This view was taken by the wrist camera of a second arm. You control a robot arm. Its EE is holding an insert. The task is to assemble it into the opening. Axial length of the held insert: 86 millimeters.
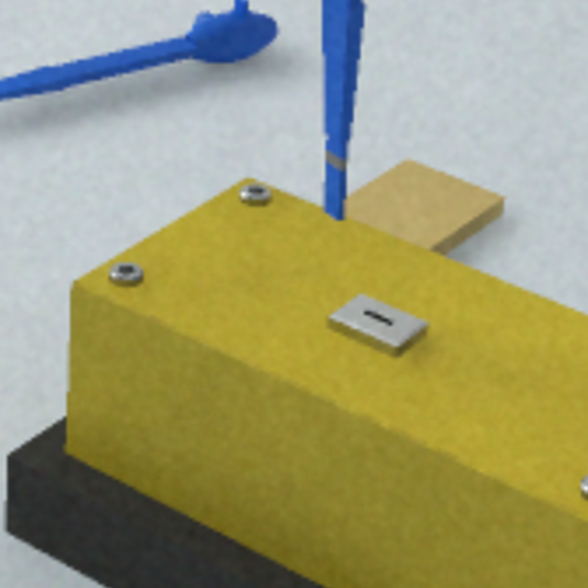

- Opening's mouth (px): [378, 317]
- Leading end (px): [333, 215]
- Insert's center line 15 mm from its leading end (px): [338, 108]
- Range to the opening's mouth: 28.7 cm
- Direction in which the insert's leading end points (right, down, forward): [-0.02, 0.95, 0.30]
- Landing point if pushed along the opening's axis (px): [325, 305]
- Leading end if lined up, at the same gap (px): [389, 227]

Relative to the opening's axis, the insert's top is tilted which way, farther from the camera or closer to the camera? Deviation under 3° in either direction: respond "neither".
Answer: Farther

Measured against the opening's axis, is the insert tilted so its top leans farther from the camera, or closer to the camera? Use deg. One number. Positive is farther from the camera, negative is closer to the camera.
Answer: +10

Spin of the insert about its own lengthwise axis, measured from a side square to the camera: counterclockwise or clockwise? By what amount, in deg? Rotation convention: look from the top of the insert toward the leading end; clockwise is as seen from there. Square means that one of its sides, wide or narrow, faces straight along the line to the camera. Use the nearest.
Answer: Hard to tell from this view: probably between 1° clockwise and 48° counterclockwise. A closer look or another angle would help.

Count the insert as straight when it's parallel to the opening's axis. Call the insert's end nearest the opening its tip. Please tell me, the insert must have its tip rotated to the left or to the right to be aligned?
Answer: To the left.

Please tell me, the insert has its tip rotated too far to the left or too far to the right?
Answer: Too far to the right.

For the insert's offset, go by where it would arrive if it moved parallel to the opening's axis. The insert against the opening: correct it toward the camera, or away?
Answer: toward the camera

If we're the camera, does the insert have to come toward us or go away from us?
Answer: toward us

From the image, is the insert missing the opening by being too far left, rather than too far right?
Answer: Yes

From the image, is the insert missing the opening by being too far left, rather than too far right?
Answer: Yes

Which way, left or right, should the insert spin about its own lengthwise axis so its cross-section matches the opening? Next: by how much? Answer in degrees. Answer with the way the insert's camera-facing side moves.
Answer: Can't tell exactly from this view: probably between 13° right and 62° right. I'd look again from closer, or from another side.
